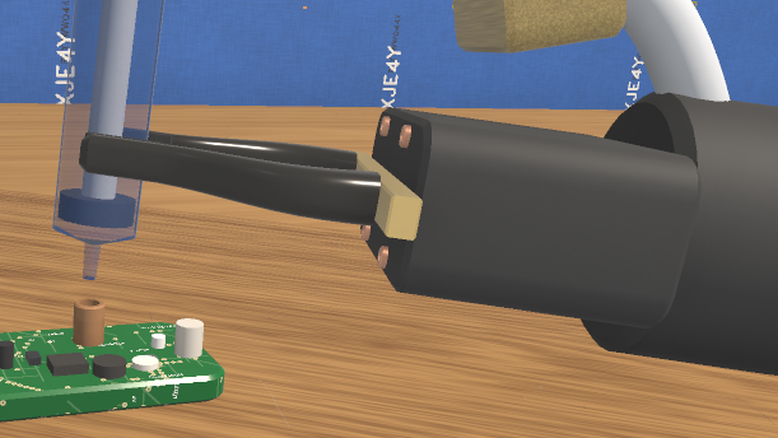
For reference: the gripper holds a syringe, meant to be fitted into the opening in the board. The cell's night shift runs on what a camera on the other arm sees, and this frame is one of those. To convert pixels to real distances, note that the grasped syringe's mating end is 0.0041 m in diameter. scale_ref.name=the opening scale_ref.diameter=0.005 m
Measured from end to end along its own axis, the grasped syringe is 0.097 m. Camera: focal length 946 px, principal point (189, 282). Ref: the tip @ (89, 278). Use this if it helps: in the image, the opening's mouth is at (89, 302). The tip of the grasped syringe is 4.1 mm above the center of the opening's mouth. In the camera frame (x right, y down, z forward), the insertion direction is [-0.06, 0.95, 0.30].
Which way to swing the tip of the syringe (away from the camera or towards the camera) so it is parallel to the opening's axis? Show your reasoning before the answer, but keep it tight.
If it were straight, the syringe would be seen about 73° from end-on
It's seen about 76° from end-on
Its rear end leans 76 - 73 = 3° away from the camera, so its tip points towards the camera
Final answer: away
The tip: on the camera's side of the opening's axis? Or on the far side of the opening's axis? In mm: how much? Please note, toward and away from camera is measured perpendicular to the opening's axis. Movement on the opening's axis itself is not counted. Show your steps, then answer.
Tip at (89, 278), opening at (89, 302)
Gap along the axis ≈ 4.1 mm
Pushed straight in, it lands at (88, 293)
Its miss has a component of 8.9 px away from the camera
Scale that way ≈ 1.29 px/mm
Offset = 8.9 / 1.29 = 6.9 mm
Final answer: 6.9 mm to the far side
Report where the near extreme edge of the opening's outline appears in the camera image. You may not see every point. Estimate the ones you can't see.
(89, 306)
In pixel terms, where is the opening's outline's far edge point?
(89, 299)
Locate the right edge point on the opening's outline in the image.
(99, 303)
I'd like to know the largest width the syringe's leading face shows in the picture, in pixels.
13
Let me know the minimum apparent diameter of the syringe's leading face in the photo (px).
3
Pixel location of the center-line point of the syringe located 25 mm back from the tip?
(100, 179)
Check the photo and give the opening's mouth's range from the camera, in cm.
23.3 cm
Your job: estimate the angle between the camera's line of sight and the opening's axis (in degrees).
71
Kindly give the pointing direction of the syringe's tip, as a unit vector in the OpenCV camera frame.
[-0.13, 0.96, 0.23]
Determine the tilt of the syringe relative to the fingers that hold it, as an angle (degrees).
90
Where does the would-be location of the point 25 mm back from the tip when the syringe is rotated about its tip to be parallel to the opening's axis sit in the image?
(92, 179)
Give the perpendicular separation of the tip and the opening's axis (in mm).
6.9
